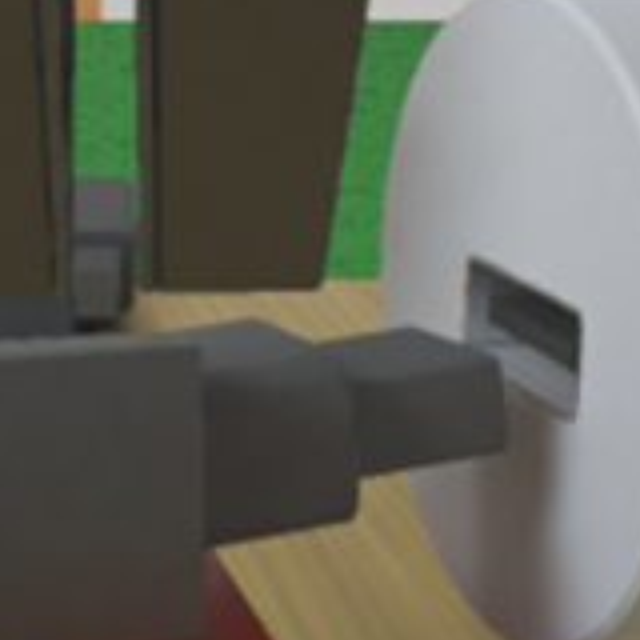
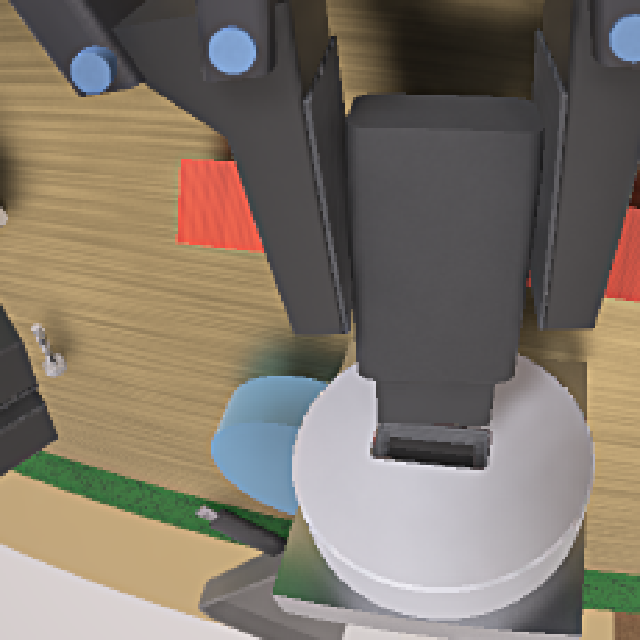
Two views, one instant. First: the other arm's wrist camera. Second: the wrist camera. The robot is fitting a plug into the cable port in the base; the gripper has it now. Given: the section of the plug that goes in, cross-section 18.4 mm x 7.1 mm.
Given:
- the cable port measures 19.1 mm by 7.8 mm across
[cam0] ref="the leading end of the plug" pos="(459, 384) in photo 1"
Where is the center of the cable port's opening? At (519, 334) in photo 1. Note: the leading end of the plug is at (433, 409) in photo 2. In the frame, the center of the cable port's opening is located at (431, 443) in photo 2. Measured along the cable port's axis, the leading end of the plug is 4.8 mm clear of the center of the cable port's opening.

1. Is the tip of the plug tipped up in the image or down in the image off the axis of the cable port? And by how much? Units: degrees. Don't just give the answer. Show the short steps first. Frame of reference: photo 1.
Tip at (459, 384)
10 mm back along its center line: (333, 407)
If it were straight, that would be at (335, 395)
The difference has a component of 12.8 px down in the image
At about 13.63 px/mm, that's 12.8 / 13.63 = 0.9 mm
Its rear end leans asin(0.9 / 10) = 5° that way, so its tip points up in the image
=> 5 degrees up
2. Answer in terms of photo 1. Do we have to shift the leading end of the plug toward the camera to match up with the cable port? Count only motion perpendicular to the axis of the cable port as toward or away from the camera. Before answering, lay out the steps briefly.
Photo 1: tip at (459, 384), cable port at (519, 334)
Photo 2: tip at (433, 409), cable port at (431, 443)
Let g be the gap along the axis, d the offset away from photo 1's camera, and s the offset downward in photo 1
s ≈ 3.4 mm
In photo 1 it looks 4.8 mm out along the axis: 0.9 g + 0.44 d - 0.01 s = 4.8
In photo 2 it looks 0.9 mm across the axis (right is positive): 1.0 d - 0.09 s = 0.9
Solving: g = 4.8 mm, d = 1.2 mm
=> Yes
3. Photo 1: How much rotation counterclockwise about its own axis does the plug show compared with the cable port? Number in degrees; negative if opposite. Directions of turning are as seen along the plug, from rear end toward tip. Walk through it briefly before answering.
Across its tip, its midline runs from (454, 338) to (463, 430)
Matched to the cable port, that would run from (456, 340) to (461, 428)
So it's rolled about 8° counterclockwise
=> 8
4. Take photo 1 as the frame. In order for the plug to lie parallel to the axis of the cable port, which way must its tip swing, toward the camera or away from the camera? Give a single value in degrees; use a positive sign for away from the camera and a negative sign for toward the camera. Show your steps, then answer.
If it were straight, the plug would be seen about 65° from end-on
It's seen about 70° from end-on
Its rear end leans 70 - 65 = 5° away from the camera, so its tip points toward the camera
=> 5
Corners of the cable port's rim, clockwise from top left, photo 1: (469, 255), (582, 316), (575, 420), (464, 349)
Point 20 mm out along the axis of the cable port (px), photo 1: (270, 352)
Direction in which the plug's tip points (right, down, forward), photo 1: [0.97, -0.15, 0.18]
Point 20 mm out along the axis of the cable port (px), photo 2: (425, 366)
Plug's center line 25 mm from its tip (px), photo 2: (438, 287)
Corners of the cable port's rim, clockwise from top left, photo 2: (380, 419), (489, 430), (485, 468), (371, 456)
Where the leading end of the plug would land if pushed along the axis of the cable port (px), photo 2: (434, 426)
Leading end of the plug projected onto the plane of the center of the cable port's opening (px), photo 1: (516, 379)
